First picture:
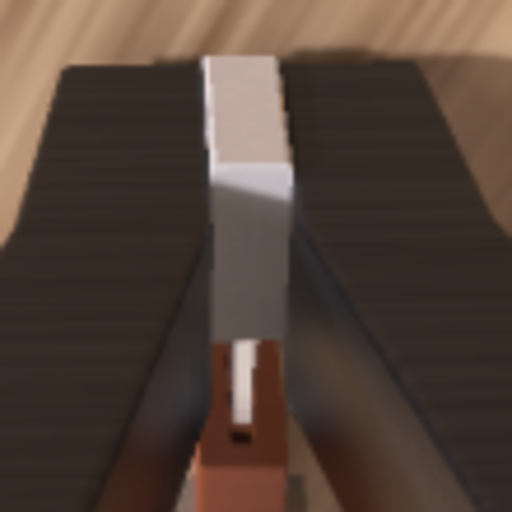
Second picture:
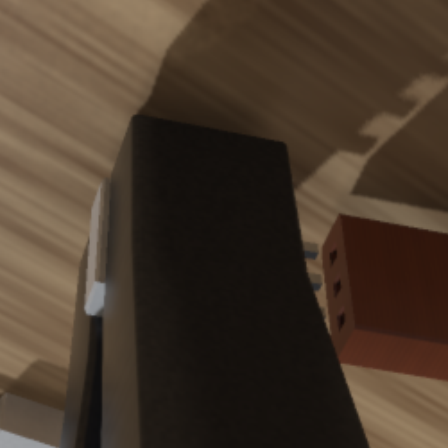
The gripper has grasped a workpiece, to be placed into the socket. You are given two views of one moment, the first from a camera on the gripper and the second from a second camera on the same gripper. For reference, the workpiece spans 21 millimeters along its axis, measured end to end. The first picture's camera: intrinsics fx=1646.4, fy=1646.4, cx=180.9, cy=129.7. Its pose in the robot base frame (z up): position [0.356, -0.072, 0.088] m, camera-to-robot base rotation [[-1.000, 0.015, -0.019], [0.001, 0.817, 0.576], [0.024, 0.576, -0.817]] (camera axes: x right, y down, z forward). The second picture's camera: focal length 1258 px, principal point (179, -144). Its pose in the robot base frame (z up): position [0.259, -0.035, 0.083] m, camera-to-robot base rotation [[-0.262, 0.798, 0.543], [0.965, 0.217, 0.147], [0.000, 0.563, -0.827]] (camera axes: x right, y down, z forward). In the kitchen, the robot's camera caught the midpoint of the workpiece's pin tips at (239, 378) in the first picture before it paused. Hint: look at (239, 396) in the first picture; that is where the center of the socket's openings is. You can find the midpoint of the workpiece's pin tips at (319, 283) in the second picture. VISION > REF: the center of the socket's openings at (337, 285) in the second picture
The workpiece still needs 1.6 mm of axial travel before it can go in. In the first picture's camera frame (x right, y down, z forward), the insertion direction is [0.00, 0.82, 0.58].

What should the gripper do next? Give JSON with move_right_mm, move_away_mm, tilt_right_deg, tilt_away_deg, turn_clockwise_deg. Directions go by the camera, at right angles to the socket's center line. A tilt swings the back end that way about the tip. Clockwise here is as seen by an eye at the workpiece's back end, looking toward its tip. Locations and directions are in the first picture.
{"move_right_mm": 0.1, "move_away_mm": 0.0, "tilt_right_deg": 0, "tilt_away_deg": 0, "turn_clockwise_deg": 0}

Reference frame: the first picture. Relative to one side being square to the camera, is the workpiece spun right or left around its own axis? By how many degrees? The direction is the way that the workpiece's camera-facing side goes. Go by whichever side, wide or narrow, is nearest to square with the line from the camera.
right, 4.1 degrees
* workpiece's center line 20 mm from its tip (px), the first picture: (245, 127)
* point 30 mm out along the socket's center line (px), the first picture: (250, 3)
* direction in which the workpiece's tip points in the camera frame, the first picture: [0.00, 0.82, 0.58]
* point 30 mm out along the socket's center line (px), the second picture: (16, 229)
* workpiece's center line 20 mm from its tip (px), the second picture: (108, 245)
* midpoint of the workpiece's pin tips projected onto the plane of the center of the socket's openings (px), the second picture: (336, 286)
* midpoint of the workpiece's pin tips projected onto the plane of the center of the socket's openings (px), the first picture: (238, 396)
